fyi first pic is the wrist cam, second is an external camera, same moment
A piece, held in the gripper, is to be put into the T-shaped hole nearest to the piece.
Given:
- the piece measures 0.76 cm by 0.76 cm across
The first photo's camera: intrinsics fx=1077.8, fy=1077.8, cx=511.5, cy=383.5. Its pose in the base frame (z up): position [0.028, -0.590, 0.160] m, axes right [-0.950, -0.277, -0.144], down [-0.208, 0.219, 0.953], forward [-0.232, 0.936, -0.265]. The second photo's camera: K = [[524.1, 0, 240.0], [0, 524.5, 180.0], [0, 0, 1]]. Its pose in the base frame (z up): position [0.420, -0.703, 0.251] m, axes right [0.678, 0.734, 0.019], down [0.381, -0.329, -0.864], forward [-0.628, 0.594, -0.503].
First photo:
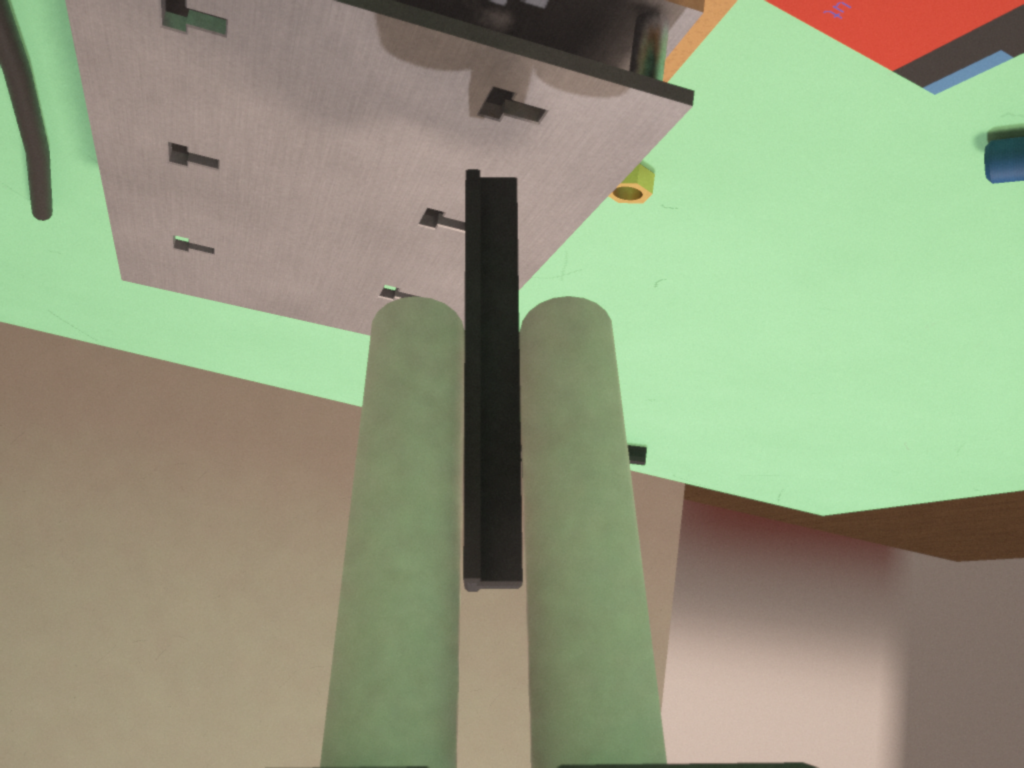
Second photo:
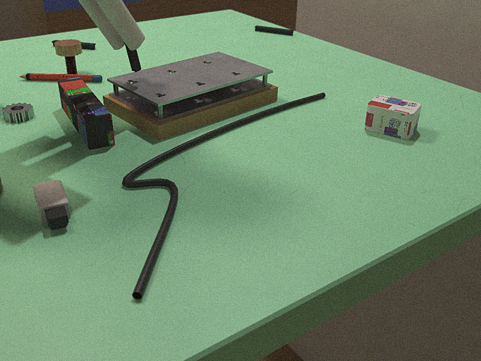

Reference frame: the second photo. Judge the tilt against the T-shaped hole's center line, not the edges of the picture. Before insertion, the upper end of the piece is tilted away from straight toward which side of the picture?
Left
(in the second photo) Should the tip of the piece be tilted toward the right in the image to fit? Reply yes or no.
no
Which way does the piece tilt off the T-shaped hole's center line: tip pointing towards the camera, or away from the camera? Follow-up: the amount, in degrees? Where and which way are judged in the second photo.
Towards, 3 degrees
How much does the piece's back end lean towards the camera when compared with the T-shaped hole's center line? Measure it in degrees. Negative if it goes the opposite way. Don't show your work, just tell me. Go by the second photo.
-3
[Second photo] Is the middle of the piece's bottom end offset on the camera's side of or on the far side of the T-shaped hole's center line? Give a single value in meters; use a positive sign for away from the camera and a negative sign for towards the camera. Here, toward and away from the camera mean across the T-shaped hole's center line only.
+0.002
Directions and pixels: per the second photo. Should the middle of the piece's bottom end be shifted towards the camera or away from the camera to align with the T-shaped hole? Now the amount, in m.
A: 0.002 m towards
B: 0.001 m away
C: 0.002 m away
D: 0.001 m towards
A
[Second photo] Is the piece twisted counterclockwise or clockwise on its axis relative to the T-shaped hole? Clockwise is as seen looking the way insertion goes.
Counterclockwise
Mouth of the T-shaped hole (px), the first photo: (514, 109)
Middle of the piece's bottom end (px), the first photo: (491, 180)
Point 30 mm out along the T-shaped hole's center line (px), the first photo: (483, 301)
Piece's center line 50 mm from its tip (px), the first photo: (492, 510)
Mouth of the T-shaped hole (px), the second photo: (131, 81)
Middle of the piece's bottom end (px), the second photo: (136, 70)
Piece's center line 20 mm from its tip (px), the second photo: (130, 50)
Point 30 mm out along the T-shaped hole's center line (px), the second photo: (128, 50)
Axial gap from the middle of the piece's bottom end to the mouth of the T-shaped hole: 0.009 m
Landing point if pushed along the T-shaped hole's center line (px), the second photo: (136, 80)
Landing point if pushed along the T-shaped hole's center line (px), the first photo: (500, 124)
